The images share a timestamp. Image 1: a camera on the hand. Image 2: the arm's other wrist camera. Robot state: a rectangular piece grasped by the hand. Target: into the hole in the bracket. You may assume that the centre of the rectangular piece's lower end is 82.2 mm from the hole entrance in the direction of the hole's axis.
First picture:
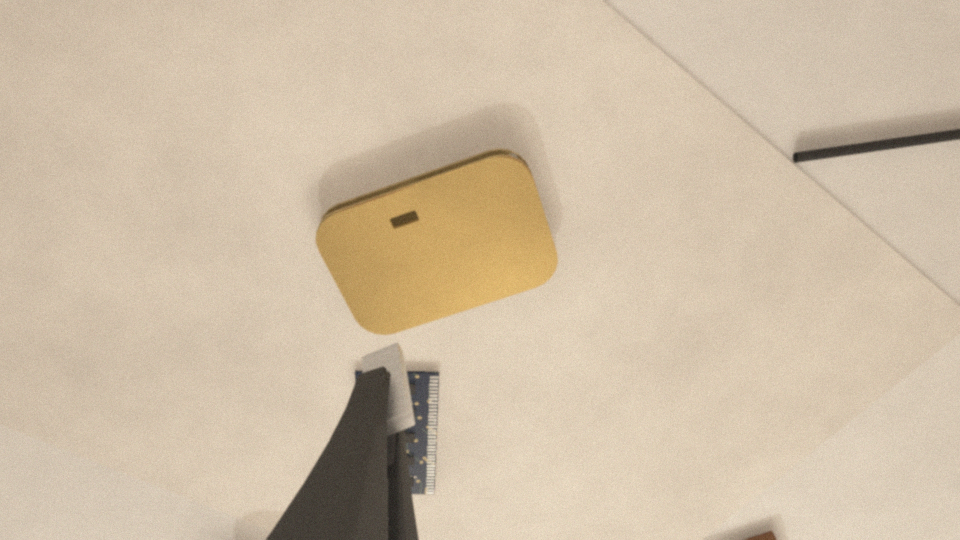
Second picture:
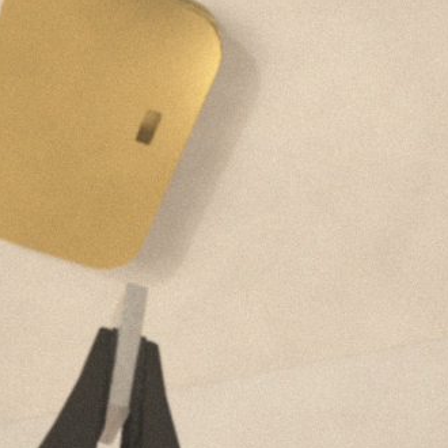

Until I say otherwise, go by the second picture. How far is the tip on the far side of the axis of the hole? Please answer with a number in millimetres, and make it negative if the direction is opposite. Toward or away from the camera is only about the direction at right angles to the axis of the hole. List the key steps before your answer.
The second picture: tip at [129, 303], hole at [148, 127]
The first picture: tip at [382, 355], hole at [404, 219]
Let g be the gap along the axis, d the offset away from the second picture's camera, and s the offset to the right in the second picture
s ≈ 0.5 mm
In the second picture it looks 32.2 mm out along the axis: 0.41 g + 0.91 d = 32.2
In the first picture it looks 33.9 mm out along the axis: 0.4 g - 0.61 d - 0.68 s = 33.9
Solving: g = 82.7 mm, d = -1.9 mm
So: -1.9
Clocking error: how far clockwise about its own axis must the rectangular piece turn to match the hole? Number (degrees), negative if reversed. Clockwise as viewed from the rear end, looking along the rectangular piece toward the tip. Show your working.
Across its tip, its midline runs from [119, 300] to [140, 306]
Matched to the hole, that would run from [119, 300] to [140, 306]
So it's rolled about 0°
So: 0
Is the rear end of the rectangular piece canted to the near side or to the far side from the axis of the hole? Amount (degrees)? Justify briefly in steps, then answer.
If it were straight, the rectangular piece would be seen about 36° from end-on
It's seen about 44° from end-on
Its rear end leans 44 - 36 = 8° to the far side, so its tip points to the near side
So: Far side, 8 degrees
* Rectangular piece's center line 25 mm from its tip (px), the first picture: [389, 419]
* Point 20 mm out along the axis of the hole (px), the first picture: [401, 243]
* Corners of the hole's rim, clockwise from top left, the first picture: [388, 218], [415, 209], [419, 220], [393, 229]
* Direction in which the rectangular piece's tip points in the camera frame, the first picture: [-0.19, -0.44, 0.88]
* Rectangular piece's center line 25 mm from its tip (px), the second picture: [110, 412]
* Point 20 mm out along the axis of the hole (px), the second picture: [144, 160]
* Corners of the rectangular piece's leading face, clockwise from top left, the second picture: [127, 281], [149, 288], [131, 324], [110, 318]
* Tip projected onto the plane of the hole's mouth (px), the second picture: [151, 121]
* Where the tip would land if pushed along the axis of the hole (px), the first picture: [399, 221]
